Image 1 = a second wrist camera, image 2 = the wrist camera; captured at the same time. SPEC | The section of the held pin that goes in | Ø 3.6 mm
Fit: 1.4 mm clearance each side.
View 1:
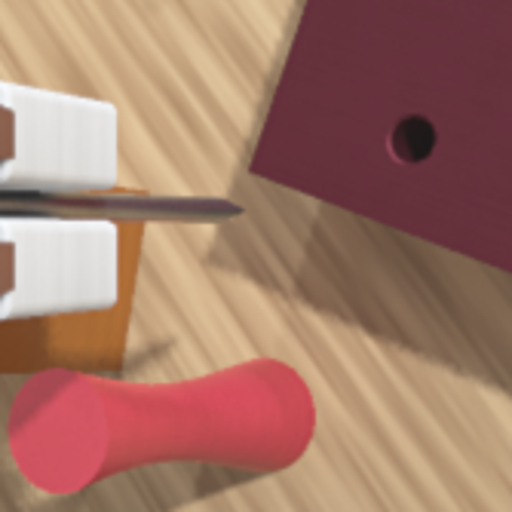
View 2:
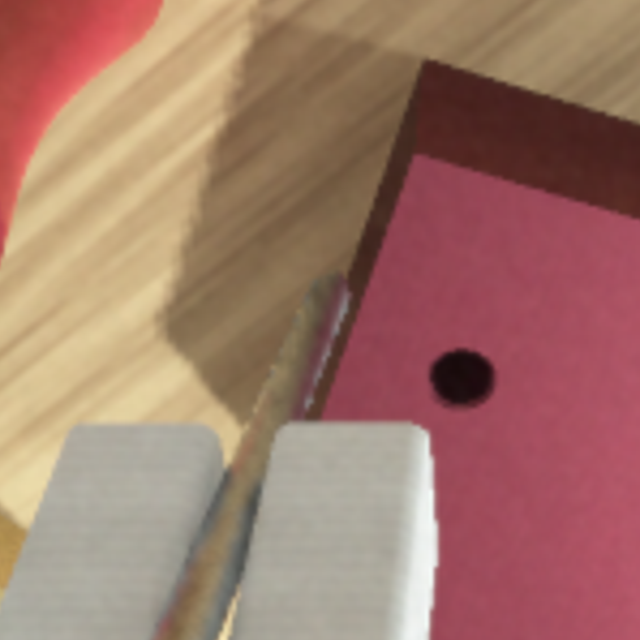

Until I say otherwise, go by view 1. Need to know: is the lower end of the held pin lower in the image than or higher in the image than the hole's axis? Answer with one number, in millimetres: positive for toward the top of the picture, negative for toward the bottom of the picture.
-14.2
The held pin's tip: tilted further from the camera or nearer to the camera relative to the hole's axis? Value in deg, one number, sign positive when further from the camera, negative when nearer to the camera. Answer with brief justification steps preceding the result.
Tip at (243, 210)
30 mm back along its center line: (90, 207)
If it were straight, that would be at (118, 191)
The difference has a component of 25.9 px further from the camera
At about 6.8 px/mm, that's 25.9 / 6.8 = 3.8 mm
Its rear end leans asin(3.8 / 30) = 7° that way, so its tip points nearer to the camera
Answer: -7
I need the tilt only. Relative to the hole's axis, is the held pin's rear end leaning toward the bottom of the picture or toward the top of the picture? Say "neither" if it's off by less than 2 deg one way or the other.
Down
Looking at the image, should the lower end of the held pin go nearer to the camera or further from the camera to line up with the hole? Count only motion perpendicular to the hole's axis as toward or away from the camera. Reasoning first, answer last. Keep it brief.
View 1: tip at (243, 210), hole at (411, 139)
View 2: tip at (338, 271), hole at (461, 379)
Let g be the gap along the axis, d the offset away from view 1's camera, and s the offset downward in view 1
s ≈ 14.2 mm
In view 1 it looks 18.6 mm out along the axis: 0.41 g + 0.91 d - 0.08 s = 18.6
In view 2 it looks -9.3 mm out along the axis: 0.55 g - 0.82 d - 0.14 s = -9.3
Solving: g = 11.4 mm, d = 16.6 mm
Answer: Nearer
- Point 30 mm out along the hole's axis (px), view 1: (310, 109)
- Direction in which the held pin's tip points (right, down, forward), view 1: [0.68, 0.00, 0.73]
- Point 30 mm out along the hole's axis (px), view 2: (456, 583)
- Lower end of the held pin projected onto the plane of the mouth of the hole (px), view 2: (348, 212)
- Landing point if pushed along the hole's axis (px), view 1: (282, 216)
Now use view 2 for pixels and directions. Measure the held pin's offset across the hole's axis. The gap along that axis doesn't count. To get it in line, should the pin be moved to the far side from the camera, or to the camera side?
To the far side from the camera, 17.9 mm.
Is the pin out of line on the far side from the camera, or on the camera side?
On the camera side, 17.9 mm.
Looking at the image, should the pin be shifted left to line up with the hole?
No
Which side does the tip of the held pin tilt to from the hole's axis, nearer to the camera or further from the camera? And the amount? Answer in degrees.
Further, 8 deg
